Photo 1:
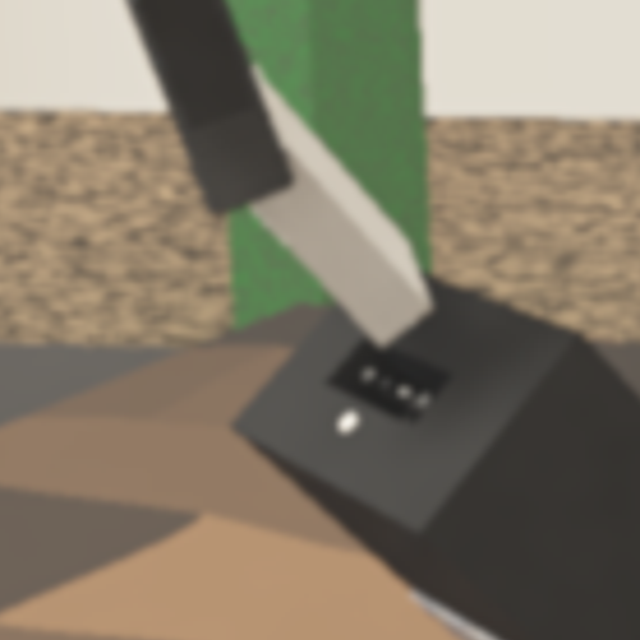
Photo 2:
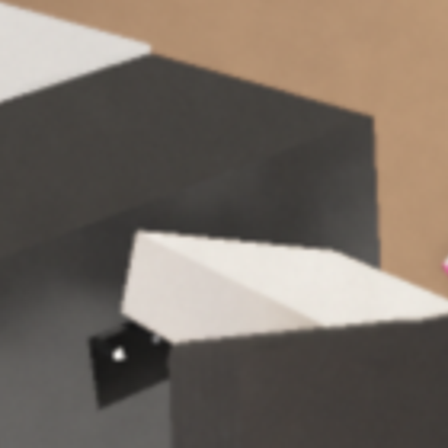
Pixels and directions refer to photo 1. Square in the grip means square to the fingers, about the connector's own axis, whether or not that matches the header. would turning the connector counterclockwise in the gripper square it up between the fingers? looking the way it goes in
yes
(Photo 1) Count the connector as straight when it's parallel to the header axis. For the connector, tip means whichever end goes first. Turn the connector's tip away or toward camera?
away
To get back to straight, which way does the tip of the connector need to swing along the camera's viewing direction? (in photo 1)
Away from the camera
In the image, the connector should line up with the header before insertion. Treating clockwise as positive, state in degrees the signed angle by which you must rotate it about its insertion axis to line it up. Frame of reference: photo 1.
-22°
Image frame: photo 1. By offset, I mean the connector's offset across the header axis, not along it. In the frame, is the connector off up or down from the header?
up
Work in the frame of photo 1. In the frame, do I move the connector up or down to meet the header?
down
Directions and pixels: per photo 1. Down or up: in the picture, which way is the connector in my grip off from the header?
up
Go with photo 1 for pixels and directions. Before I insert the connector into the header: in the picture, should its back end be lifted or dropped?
Dropped
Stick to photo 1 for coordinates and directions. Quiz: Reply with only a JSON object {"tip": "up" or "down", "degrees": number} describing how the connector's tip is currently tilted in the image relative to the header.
{"tip": "down", "degrees": 2}
